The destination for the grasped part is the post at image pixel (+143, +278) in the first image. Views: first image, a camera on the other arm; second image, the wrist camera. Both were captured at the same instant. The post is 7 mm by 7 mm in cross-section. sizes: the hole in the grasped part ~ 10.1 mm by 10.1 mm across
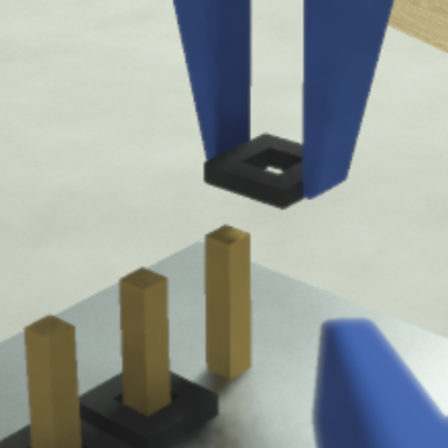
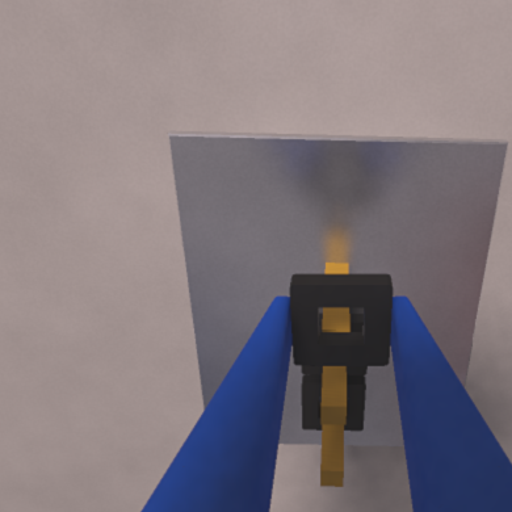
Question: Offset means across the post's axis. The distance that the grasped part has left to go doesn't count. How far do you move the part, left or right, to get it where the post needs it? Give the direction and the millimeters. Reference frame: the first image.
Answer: 27 mm left
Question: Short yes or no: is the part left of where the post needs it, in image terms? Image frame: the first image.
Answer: No
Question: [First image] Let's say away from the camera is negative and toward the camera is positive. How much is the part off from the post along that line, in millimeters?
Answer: -29 mm
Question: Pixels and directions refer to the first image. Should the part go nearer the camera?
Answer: Yes
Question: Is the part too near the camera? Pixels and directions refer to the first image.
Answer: No
